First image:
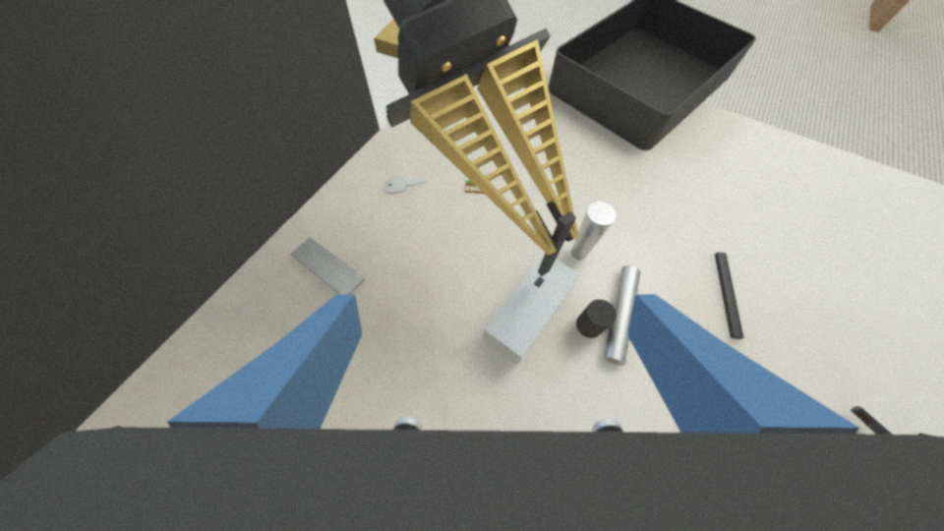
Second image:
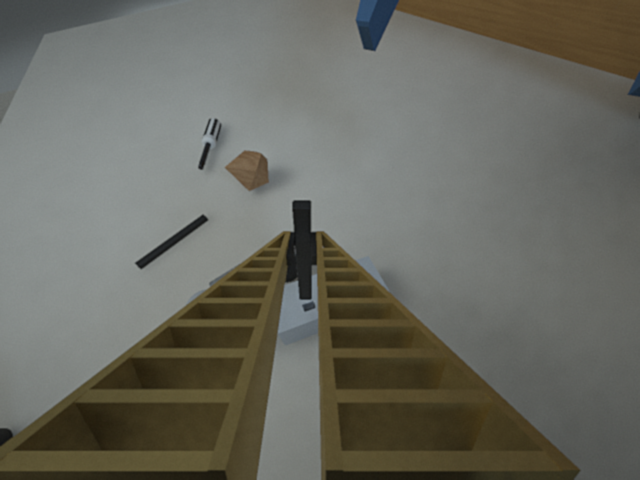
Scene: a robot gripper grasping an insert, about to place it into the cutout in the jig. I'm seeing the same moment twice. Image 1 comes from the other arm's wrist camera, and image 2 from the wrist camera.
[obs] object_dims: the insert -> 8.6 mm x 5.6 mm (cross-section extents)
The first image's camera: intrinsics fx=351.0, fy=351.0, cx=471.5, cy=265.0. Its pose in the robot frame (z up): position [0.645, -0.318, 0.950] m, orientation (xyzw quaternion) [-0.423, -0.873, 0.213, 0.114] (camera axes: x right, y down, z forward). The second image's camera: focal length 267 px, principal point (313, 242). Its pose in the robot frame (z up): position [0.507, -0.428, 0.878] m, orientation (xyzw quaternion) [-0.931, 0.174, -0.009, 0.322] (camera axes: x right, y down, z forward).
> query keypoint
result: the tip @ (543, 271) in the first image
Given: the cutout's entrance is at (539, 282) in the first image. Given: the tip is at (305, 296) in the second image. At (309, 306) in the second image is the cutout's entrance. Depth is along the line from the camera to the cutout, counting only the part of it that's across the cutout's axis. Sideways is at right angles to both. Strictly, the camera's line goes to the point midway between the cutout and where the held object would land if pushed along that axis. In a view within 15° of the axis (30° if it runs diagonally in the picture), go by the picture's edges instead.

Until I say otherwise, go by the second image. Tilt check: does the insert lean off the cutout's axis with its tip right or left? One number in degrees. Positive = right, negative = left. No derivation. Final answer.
-6
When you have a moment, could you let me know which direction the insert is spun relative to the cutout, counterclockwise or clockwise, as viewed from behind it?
Clockwise
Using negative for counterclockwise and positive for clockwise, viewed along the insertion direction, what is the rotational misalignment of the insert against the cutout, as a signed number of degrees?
+19°
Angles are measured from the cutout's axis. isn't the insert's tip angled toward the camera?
yes
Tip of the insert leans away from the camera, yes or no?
No
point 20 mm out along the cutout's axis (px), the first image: (544, 270)
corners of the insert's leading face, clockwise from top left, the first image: (536, 271), (545, 265), (550, 271), (541, 277)
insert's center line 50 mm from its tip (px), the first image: (556, 242)
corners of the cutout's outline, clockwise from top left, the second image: (302, 304), (313, 300), (316, 307), (304, 312)
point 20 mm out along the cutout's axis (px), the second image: (305, 293)
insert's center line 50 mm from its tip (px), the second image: (303, 248)
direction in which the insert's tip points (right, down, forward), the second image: [0.00, 0.65, 0.76]
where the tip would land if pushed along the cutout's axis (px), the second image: (308, 306)
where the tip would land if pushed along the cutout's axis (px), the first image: (539, 281)
